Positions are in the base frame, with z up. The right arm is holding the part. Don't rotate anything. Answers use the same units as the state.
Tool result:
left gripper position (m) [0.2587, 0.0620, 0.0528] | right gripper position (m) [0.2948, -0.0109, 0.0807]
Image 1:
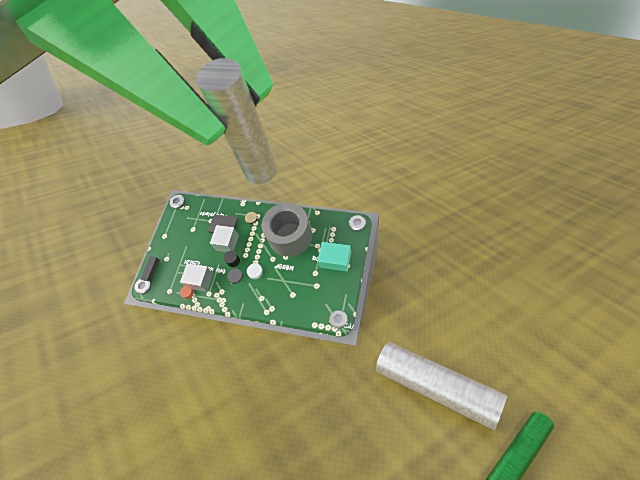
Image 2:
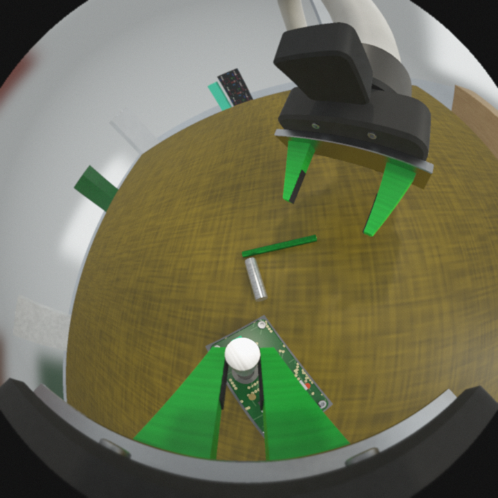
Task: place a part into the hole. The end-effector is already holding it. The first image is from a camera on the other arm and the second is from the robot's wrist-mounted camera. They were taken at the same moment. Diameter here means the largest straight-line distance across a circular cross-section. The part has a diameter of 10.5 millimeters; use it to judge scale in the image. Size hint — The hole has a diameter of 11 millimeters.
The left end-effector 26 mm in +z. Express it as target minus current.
[0.0000, 0.0000, 0.0260]
